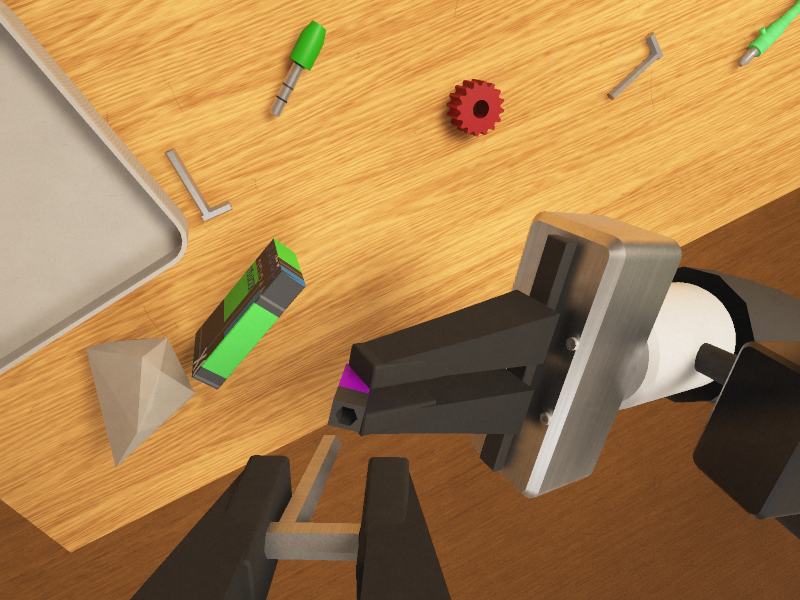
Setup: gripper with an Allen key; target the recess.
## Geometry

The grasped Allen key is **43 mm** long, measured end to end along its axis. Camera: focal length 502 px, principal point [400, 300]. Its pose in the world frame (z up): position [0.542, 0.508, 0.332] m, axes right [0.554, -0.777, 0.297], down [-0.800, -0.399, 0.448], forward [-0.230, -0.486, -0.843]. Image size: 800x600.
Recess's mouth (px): [346, 416]

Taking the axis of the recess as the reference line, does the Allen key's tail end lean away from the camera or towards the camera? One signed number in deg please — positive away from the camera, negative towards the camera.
-9

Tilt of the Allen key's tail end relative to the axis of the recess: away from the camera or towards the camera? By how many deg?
Towards, 9°
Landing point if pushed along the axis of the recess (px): [340, 412]
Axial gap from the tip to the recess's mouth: 15.5 mm

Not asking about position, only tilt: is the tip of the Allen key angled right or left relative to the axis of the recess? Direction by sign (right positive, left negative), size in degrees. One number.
4
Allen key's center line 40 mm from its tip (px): [285, 539]
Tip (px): [330, 443]

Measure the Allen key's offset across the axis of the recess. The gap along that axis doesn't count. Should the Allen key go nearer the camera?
No

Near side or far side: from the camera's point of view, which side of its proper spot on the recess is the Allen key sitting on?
Near side

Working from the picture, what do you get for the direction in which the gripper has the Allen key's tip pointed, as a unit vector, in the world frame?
[-0.06, -0.47, -0.88]
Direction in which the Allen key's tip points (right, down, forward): [0.07, -0.16, 0.98]

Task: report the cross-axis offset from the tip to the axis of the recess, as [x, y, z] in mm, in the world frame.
[-0.1, -1.9, 0.7]

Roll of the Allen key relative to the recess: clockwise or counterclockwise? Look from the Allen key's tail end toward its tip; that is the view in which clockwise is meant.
Counterclockwise
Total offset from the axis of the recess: 2.0 mm
